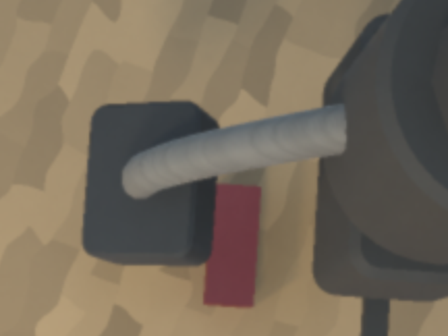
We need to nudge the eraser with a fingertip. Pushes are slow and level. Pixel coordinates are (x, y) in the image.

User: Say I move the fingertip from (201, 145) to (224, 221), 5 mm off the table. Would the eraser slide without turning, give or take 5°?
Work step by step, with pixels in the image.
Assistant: In the image, it goes mostly down.
The center of mass is at (231, 246).
The push's line passes through the center of mass.
Pushing down, through the center of mass, slides it with almost no turn.
Answer: Yes
